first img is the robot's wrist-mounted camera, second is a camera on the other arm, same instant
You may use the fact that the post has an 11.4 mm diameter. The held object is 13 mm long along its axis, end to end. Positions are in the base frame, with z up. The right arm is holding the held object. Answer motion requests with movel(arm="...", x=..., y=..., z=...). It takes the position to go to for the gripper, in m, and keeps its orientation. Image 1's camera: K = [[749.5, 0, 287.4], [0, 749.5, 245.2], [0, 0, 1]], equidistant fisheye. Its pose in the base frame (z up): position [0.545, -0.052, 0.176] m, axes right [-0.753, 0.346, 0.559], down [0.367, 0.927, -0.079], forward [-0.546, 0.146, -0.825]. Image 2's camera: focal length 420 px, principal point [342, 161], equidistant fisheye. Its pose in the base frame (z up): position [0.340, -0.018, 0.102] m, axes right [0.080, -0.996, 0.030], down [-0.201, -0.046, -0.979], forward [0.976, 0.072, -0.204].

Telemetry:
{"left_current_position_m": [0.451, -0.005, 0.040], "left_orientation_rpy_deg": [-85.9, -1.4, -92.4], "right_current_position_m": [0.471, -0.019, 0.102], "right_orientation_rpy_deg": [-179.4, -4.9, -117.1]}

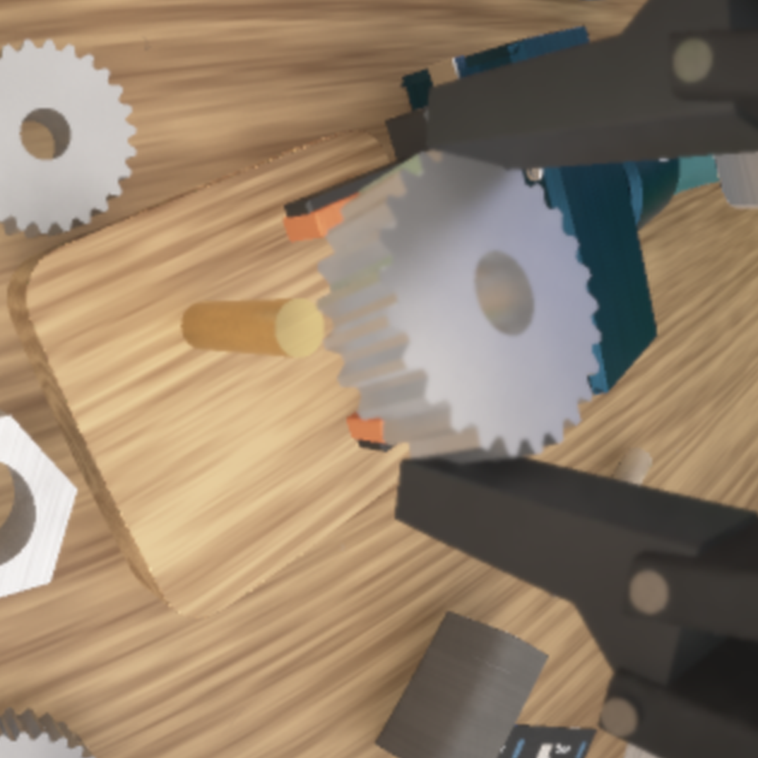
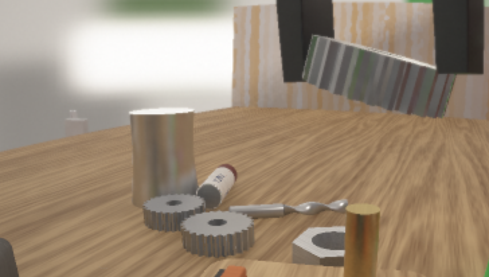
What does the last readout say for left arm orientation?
[-85.9, -1.4, -92.4]
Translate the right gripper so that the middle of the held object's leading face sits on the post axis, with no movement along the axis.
movel(arm="right", x=0.472, y=-0.017, z=0.102)
